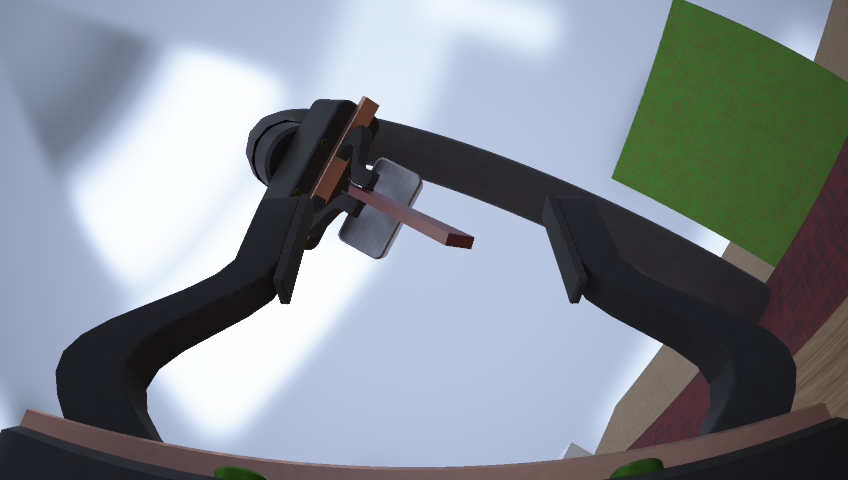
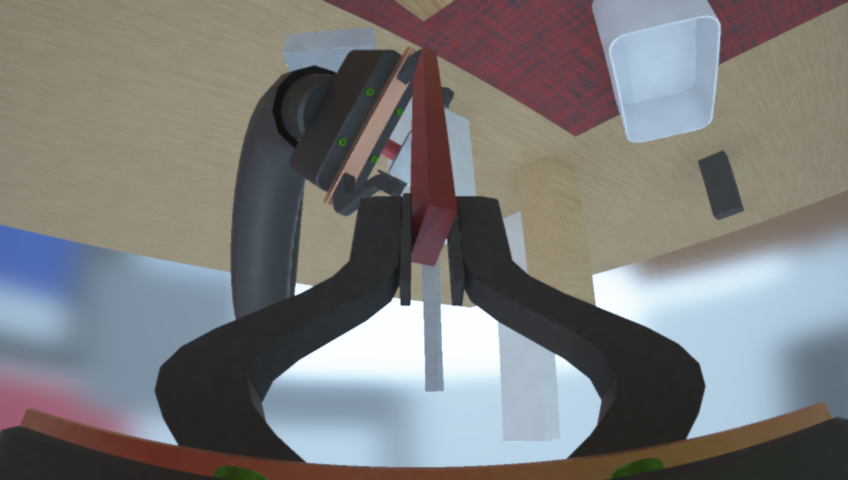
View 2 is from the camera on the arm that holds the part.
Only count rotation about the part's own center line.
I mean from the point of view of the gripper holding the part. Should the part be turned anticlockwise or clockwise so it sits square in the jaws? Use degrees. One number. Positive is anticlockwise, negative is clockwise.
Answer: 15

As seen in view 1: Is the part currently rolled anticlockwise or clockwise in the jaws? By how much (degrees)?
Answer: Anticlockwise, 15°

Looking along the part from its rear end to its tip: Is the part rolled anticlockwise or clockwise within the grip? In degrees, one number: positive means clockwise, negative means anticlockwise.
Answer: 15

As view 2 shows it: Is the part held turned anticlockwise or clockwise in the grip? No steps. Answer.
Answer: Clockwise
